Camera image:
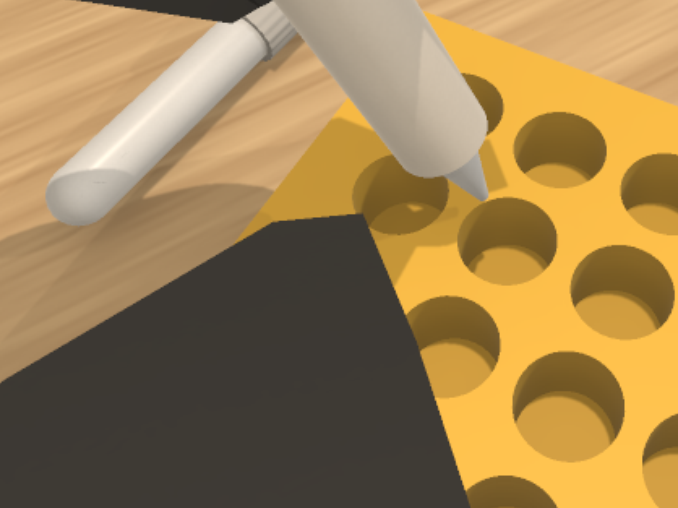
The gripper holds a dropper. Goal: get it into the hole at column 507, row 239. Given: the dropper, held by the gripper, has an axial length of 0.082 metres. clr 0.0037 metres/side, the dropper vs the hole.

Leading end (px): (483, 196)
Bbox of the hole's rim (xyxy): [457, 197, 557, 285]
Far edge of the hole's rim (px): (505, 197)
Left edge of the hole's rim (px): (457, 242)
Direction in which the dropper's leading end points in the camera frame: [0.35, 0.60, 0.72]
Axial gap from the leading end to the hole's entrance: 3.0 mm
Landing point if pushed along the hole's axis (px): (483, 205)
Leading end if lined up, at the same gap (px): (507, 231)

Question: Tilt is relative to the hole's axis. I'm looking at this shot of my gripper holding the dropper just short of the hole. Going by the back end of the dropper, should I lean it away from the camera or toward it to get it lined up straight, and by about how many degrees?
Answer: Toward the camera, 3°

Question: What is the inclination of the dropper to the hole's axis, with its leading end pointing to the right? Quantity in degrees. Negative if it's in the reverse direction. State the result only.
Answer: 20

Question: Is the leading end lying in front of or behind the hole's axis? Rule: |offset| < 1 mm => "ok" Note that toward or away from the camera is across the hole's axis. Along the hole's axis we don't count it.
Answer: Behind

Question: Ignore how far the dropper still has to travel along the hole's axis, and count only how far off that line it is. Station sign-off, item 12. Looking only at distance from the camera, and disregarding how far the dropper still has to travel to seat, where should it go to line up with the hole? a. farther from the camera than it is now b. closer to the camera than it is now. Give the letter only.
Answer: b
